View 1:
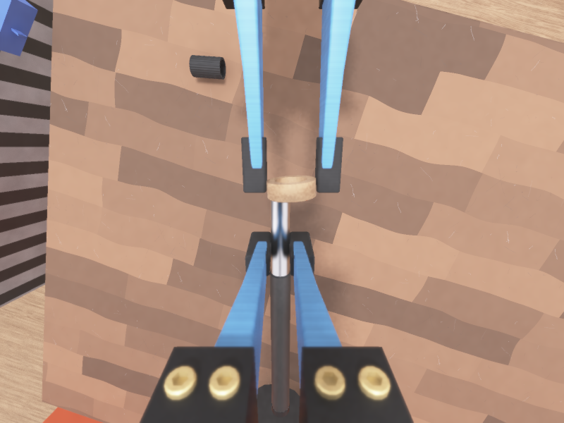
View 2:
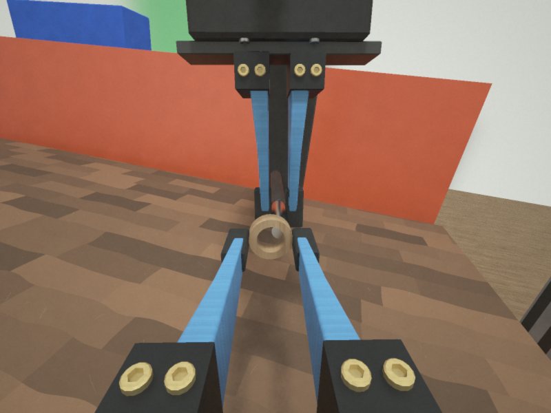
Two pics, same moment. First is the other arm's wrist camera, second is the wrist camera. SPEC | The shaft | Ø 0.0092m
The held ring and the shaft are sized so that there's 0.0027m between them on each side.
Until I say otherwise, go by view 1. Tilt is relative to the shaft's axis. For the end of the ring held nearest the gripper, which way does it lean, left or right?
left
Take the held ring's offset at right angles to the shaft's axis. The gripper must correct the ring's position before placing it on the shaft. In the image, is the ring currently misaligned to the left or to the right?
To the right
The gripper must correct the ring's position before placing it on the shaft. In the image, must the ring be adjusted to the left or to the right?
To the left
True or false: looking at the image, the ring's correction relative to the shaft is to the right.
False
